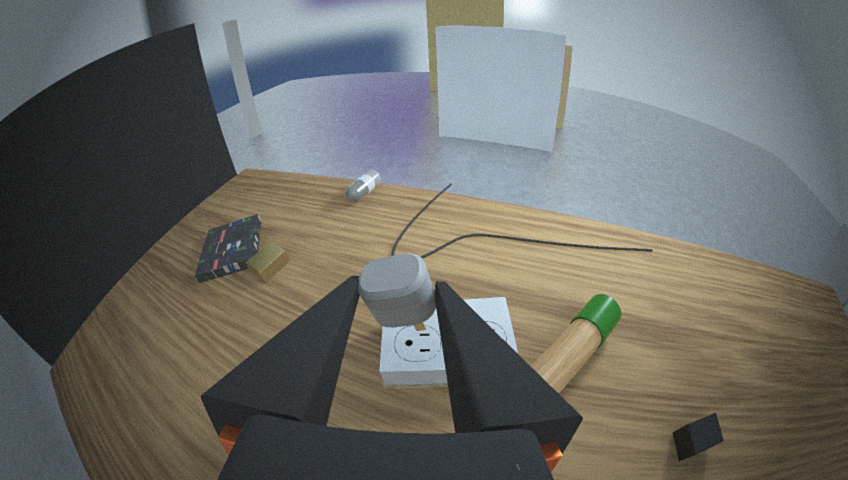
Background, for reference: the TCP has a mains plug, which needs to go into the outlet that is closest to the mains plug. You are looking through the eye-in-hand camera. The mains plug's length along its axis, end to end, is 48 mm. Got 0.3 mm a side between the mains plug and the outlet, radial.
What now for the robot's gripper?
Tilt the mains plug's tail end 11° to the right, pivoting on its lower end. Move the mains plug 0.8 mm to the right. Then push it straight in.

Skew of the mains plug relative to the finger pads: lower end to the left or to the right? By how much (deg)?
Right, 20°

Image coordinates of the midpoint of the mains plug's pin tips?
x=413, y=322

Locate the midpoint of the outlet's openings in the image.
x=417, y=342

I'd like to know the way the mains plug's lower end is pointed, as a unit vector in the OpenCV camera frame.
[0.24, 0.73, 0.64]

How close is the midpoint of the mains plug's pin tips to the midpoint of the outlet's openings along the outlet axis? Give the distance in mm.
25.7 mm
